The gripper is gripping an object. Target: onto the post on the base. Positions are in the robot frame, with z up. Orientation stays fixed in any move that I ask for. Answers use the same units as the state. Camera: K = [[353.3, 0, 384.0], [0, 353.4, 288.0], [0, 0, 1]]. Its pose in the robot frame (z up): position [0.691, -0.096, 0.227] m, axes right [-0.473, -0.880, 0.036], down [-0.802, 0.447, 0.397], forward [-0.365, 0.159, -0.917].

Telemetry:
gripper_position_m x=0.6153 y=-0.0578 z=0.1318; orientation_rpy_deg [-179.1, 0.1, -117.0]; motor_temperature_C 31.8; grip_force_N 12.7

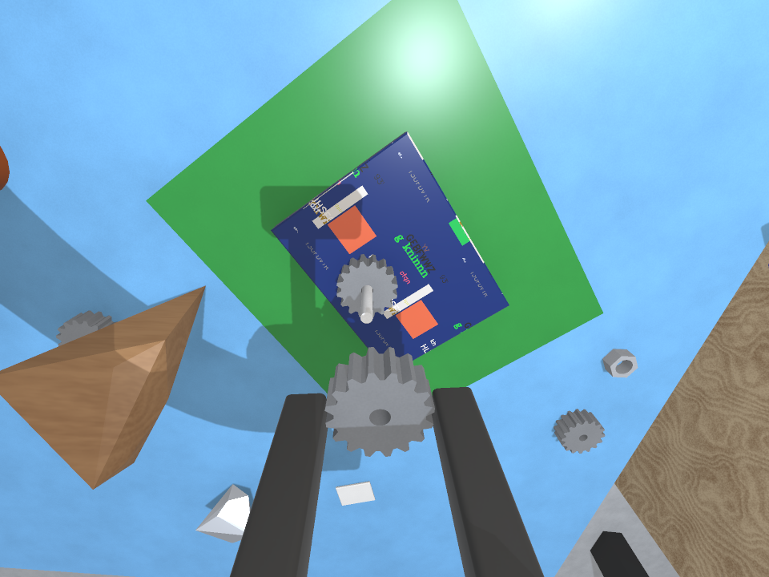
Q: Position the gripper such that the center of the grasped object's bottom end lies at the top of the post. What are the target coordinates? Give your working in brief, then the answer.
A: Now at x=0.6153 y=-0.0578 z=0.1318
Move by x=0.0029 y=0.0041 z=-0.0526
x: 0.6153 + 0.0029 = 0.6182
y: -0.0578 + 0.0041 = -0.0537
z: 0.1318 - 0.0526 = 0.0792
Final answer: x=0.6182 y=-0.0537 z=0.0792

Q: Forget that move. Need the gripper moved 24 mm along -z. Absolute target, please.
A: x=0.6153 y=-0.0578 z=0.1078
